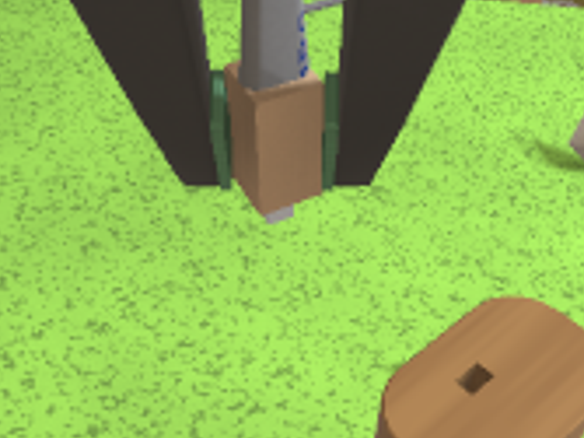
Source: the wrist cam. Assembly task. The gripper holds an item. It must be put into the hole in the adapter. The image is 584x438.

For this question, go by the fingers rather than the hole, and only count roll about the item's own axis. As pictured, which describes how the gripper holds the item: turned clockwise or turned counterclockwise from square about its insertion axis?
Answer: It's held turned counterclockwise from square.
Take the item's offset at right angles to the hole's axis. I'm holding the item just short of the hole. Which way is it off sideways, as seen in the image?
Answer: Left.
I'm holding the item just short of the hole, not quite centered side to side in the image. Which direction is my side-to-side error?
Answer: Leftward.
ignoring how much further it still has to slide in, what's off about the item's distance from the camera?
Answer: it's too far
